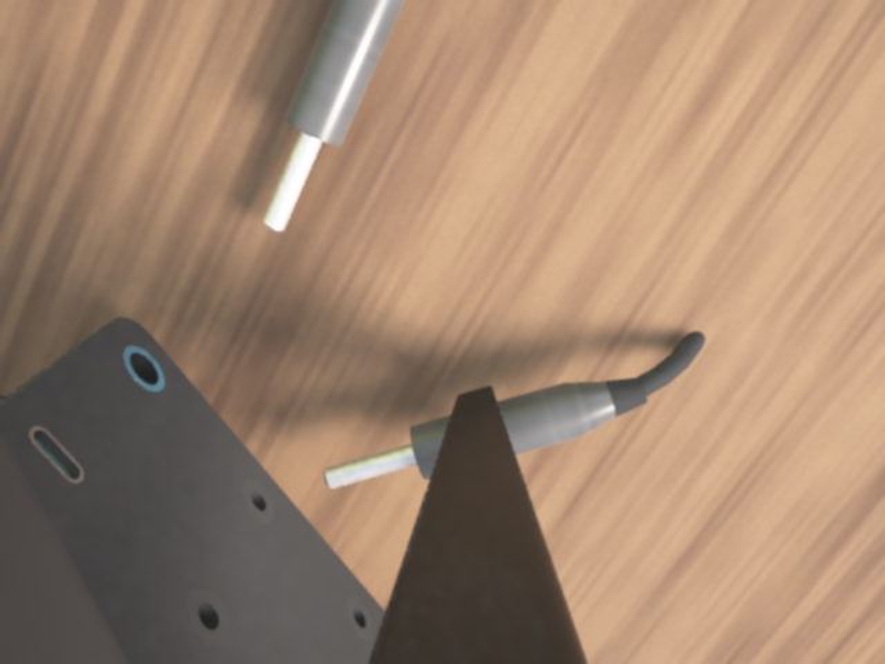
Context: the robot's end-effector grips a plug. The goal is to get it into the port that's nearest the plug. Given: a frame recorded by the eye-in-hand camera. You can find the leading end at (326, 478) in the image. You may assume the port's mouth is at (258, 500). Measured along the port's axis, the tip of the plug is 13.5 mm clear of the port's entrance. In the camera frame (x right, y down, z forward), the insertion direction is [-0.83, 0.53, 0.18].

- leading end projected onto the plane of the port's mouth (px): (269, 514)
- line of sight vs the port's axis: 62°
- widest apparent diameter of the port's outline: 23 px
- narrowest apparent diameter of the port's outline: 11 px
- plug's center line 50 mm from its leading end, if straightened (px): (556, 335)
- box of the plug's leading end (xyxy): [323, 471, 329, 486]
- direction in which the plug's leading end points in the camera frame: [-0.95, 0.28, 0.10]
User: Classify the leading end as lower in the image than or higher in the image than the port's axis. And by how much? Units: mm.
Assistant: lower, 3.3 mm
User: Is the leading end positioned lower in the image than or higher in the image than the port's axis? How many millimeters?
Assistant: lower, 3.3 mm
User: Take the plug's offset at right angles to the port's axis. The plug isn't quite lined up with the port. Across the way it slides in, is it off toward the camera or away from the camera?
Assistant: away
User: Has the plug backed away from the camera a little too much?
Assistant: Yes
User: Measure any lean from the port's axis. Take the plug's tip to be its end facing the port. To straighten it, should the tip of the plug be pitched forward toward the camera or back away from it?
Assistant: The tip should be pitched back away from the camera.
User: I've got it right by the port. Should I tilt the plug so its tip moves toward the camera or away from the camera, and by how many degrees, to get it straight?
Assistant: Tip away from the camera, 6°
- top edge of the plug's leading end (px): (324, 471)
